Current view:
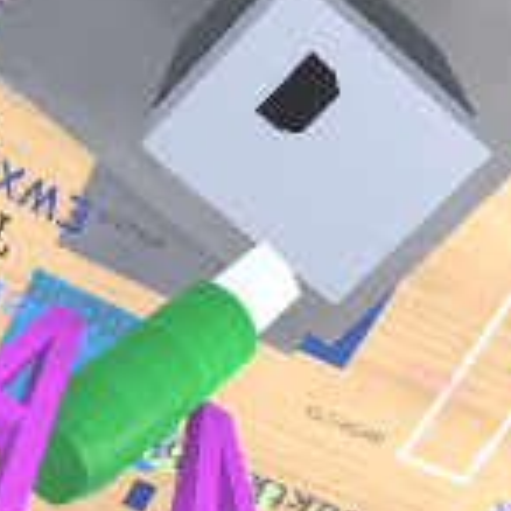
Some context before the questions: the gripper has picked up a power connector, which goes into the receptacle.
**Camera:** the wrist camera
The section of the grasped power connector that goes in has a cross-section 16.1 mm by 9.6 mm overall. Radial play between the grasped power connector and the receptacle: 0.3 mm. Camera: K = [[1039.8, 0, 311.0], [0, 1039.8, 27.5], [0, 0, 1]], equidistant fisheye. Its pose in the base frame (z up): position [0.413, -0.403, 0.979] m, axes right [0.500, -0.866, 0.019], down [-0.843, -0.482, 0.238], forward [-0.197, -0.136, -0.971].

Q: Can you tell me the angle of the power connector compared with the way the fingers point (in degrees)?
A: 33°
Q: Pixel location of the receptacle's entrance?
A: (301, 97)
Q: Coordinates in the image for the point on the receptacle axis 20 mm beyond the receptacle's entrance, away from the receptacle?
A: (303, 131)
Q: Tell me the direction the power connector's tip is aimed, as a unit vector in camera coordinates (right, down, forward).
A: [0.52, -0.29, 0.80]
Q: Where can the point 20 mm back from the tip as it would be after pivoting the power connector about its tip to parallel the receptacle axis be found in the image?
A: (257, 357)
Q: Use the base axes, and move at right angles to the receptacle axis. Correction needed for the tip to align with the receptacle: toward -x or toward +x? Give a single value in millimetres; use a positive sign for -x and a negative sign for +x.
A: -15.2
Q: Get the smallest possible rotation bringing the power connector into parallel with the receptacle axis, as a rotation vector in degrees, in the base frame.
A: [26, 21, 0]
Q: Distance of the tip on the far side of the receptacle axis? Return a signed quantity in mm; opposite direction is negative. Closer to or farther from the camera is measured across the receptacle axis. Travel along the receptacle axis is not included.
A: 13.8
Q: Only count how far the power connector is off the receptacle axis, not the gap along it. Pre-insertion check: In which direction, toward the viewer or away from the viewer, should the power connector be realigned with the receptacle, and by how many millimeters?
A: Toward the viewer, 13.8 mm
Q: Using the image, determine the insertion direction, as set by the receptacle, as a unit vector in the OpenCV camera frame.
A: [-0.02, -0.24, 0.97]
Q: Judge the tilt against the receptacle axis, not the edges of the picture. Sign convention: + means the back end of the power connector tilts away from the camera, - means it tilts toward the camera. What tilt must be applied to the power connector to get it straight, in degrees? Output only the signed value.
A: -7
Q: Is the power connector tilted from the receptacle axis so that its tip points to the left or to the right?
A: Right
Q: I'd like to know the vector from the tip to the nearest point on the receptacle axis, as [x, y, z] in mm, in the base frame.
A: [15.2, 0.9, 0.0]
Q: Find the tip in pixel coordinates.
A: (261, 288)
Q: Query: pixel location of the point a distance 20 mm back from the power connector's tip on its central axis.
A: (181, 355)
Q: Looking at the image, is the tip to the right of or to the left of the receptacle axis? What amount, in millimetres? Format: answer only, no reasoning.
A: Left, 6.5 mm
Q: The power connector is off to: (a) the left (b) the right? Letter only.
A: a
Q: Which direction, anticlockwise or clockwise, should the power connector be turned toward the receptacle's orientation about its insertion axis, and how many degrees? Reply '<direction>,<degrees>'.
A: clockwise,5
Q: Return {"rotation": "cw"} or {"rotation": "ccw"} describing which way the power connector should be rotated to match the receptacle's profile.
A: {"rotation": "cw"}
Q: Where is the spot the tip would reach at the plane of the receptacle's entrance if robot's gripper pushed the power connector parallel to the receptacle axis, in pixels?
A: (268, 162)
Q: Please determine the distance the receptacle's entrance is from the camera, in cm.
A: 20.6 cm
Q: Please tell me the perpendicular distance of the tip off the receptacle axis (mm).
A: 15.3 mm
